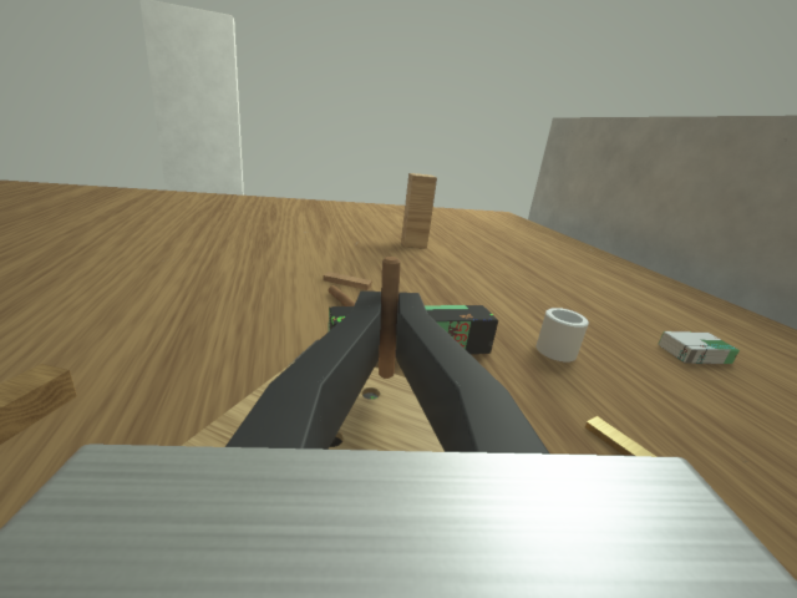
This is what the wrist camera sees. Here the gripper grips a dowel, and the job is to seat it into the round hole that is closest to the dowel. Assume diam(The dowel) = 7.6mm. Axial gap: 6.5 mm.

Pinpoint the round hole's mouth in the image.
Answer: (370, 393)
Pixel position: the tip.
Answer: (386, 375)
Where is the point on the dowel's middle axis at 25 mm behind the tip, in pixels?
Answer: (388, 328)
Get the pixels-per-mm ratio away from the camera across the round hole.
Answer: 1.4
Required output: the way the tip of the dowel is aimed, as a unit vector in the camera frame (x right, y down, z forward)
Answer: [-0.05, 0.91, 0.40]
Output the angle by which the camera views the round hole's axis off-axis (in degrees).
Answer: 52
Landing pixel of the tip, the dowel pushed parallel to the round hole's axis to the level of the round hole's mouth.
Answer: (384, 386)
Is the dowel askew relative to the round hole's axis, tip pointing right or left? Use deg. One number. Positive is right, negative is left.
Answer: +3
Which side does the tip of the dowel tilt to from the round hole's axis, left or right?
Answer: Right
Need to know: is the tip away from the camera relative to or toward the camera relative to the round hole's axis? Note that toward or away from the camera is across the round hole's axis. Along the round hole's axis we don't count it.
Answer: Away
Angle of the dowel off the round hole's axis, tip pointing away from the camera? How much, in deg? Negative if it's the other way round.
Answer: 0
